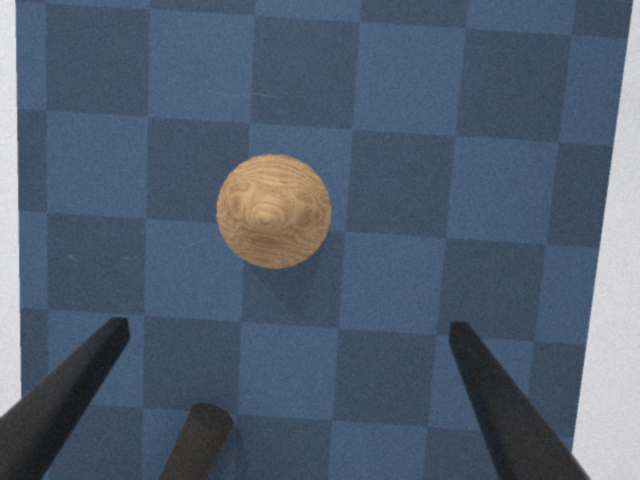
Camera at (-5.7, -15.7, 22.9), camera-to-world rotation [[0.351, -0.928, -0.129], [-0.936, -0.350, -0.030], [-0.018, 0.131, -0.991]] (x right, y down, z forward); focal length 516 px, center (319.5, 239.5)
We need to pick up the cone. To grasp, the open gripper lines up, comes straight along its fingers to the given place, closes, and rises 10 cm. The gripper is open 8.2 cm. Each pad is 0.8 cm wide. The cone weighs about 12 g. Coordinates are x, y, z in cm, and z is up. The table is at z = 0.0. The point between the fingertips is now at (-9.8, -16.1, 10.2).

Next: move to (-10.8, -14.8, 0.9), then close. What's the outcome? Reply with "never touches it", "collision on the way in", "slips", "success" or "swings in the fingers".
never touches it
